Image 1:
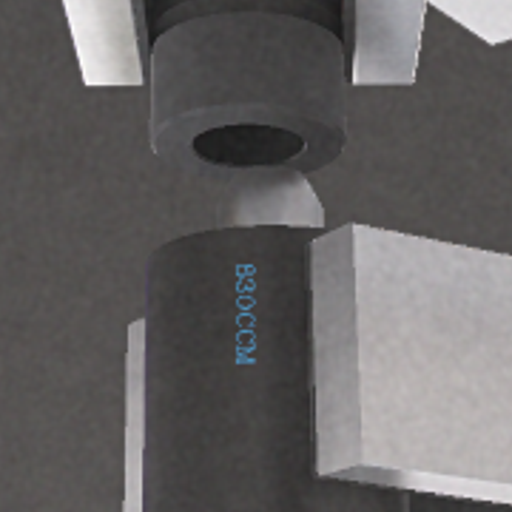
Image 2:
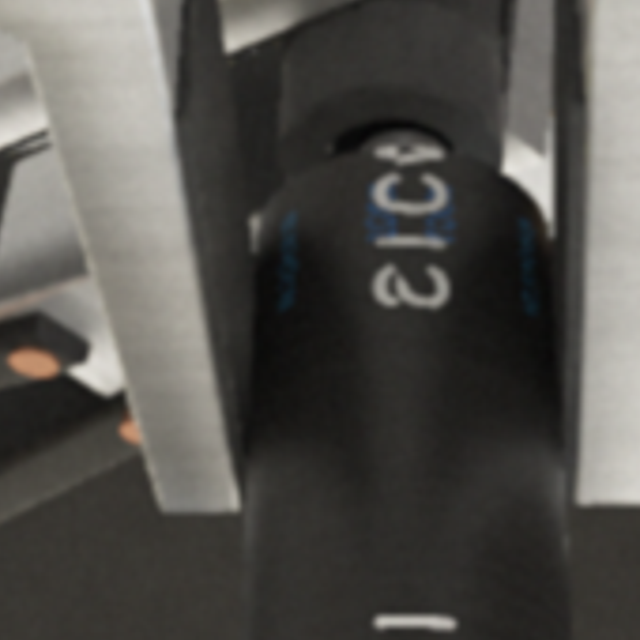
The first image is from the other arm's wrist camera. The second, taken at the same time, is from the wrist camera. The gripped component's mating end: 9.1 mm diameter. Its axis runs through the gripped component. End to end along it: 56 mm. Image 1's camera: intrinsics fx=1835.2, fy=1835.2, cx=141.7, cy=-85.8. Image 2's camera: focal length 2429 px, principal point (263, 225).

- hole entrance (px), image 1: (248, 146)
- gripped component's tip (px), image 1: (268, 178)
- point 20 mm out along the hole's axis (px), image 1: (249, 379)
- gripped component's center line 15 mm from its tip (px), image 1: (271, 351)
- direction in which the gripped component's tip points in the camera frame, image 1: [0.02, -0.88, 0.48]
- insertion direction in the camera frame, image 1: [0.02, -0.87, 0.49]
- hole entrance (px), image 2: (391, 162)
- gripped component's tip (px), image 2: (402, 159)
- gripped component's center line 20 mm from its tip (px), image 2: (404, 384)
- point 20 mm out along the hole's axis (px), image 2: (390, 384)
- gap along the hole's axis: 2.0 mm
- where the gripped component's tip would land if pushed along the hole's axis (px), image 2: (402, 138)
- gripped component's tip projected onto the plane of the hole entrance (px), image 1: (268, 156)

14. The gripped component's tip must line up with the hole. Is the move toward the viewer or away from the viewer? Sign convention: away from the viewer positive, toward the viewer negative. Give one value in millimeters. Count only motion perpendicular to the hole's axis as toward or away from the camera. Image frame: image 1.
-2.3

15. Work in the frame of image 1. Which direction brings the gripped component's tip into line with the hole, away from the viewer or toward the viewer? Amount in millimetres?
2.3 mm toward
